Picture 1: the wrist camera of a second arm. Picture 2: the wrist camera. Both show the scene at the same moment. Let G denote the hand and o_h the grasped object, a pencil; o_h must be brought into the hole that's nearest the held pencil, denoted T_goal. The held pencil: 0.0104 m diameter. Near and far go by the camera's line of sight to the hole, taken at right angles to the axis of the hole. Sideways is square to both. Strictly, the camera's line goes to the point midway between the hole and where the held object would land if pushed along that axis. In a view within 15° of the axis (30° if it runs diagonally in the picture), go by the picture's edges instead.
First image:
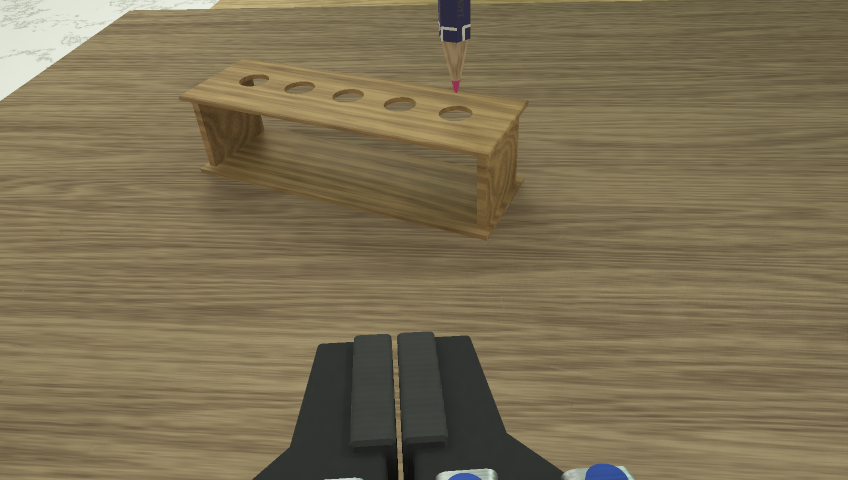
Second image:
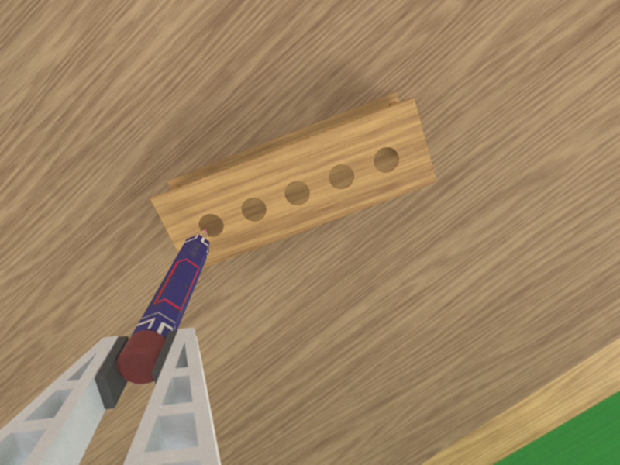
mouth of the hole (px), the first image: (455, 113)
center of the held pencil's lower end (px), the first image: (456, 92)
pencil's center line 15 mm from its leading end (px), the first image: (455, 47)
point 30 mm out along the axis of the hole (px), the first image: (454, 23)
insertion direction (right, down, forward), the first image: [0.05, 0.79, 0.61]
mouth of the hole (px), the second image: (211, 225)
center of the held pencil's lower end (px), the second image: (205, 230)
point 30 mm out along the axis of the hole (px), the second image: (199, 252)
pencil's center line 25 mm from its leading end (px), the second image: (194, 253)
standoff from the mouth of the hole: 8.2 mm
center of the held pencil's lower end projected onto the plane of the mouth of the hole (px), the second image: (208, 223)
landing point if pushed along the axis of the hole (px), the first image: (456, 115)
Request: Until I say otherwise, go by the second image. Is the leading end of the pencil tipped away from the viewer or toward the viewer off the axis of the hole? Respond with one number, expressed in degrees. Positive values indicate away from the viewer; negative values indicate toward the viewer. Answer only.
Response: 1
